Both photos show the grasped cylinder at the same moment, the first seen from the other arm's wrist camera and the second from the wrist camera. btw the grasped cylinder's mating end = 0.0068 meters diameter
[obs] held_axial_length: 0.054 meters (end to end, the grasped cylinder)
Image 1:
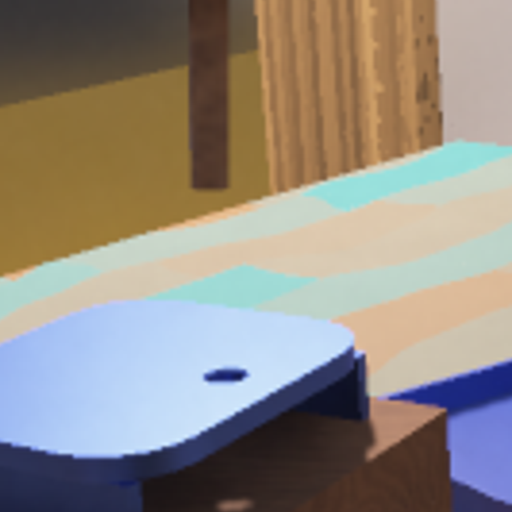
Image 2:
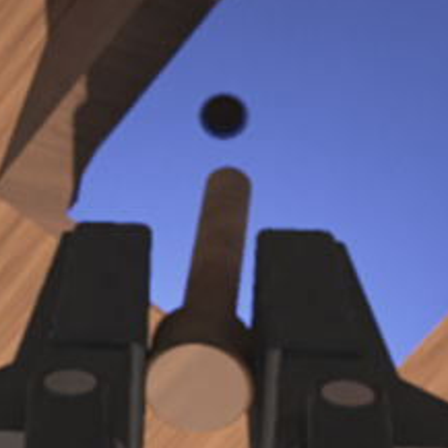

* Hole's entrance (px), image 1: (226, 375)
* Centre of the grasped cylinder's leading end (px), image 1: (209, 187)
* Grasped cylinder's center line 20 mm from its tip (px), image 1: (209, 69)
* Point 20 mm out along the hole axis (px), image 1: (216, 265)
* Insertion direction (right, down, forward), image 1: [0.08, 0.96, 0.26]
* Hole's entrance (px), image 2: (223, 116)
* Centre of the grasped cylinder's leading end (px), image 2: (228, 188)
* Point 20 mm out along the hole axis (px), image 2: (226, 156)
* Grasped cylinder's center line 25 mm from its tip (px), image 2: (215, 268)
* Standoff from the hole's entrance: 0.0339 m
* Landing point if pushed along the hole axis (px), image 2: (223, 116)
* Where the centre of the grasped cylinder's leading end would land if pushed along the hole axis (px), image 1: (226, 375)

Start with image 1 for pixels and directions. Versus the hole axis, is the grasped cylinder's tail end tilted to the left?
No

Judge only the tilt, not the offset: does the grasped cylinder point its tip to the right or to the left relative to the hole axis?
Left

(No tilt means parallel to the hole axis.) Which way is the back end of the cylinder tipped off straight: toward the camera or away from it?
The back end is tipped away from the camera.

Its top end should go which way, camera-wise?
Toward the camera.
